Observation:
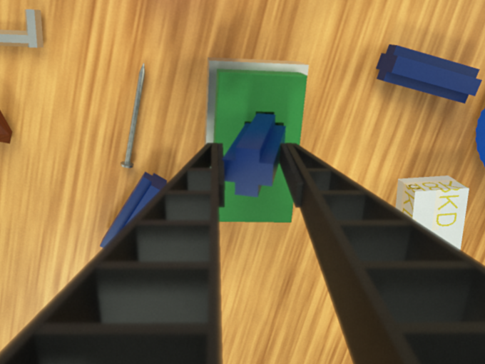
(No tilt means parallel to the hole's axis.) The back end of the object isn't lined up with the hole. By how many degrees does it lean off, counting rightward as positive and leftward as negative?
-18°
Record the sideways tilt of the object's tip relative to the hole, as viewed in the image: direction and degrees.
Right, 18°
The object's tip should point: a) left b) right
a
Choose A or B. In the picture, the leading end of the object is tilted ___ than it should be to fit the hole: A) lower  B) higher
B
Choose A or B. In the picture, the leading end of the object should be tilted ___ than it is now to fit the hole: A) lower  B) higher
A
